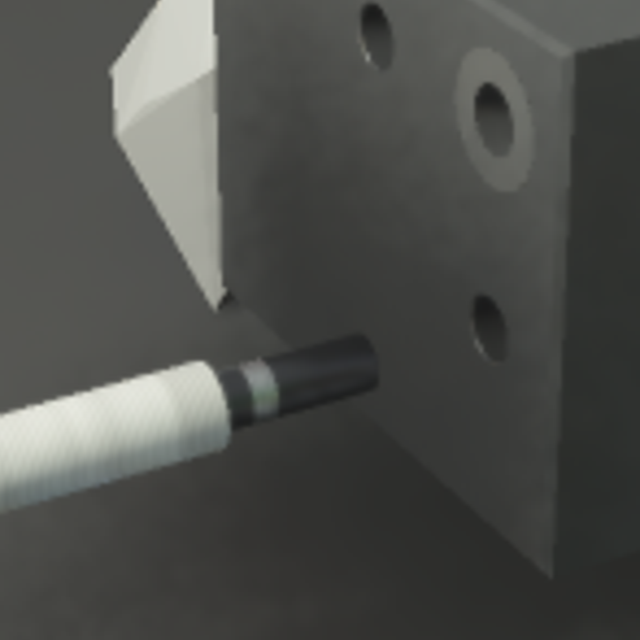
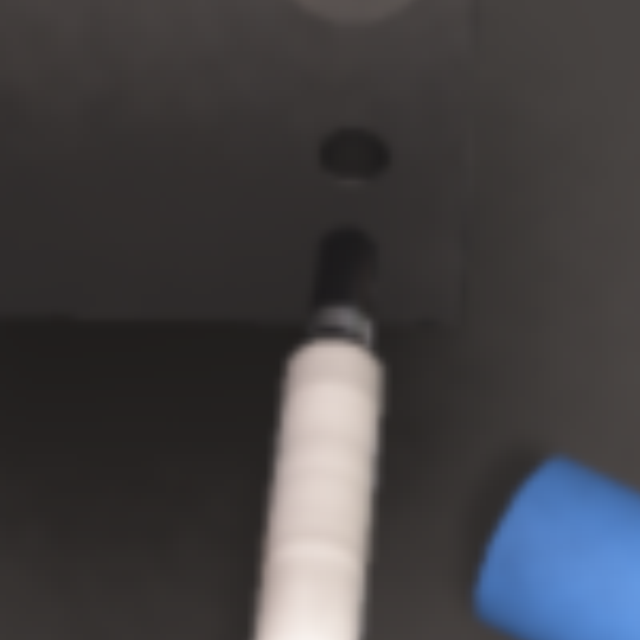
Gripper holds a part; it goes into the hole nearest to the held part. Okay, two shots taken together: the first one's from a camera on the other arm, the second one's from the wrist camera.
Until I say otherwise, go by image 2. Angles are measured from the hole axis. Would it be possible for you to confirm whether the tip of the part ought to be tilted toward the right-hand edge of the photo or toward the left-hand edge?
It ought to be tilted toward the left-hand edge.
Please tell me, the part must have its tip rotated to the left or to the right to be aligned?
To the left.
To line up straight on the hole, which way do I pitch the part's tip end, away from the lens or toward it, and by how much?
Away from the lens, 2°
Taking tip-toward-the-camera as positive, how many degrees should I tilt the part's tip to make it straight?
-2 degrees
